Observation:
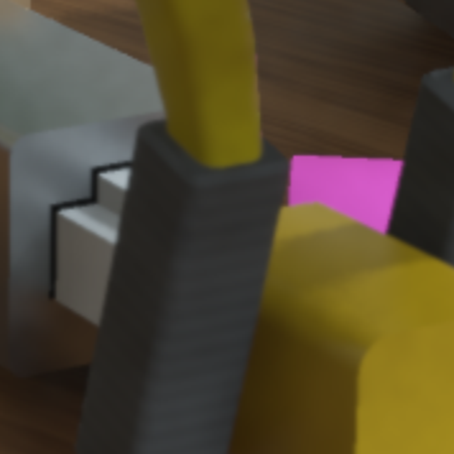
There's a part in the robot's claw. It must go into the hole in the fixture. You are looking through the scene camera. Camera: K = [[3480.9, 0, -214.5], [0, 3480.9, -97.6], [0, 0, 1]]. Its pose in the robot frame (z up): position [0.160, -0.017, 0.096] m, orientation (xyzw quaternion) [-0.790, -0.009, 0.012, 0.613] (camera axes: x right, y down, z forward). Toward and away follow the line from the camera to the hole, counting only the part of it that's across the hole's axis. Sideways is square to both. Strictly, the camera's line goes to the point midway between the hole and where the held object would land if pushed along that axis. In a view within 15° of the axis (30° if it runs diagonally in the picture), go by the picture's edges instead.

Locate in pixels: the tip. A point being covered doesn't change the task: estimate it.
(125, 241)
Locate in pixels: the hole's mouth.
(122, 238)
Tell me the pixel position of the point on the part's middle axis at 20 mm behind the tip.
(289, 332)
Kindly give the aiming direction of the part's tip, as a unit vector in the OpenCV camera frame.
[-0.46, -0.22, 0.86]
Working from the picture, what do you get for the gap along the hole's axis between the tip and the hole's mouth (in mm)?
0.2
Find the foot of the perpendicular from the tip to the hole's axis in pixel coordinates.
(123, 238)
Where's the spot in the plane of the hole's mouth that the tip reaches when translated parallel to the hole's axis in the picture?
(123, 240)
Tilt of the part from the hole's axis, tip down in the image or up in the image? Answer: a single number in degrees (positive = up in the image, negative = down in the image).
0
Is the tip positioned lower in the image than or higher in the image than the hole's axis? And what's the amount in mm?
0.1 mm lower
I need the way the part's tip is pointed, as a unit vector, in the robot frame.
[-0.48, 0.88, 0.00]
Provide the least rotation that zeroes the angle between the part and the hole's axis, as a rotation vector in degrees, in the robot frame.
[0, 0, 0]
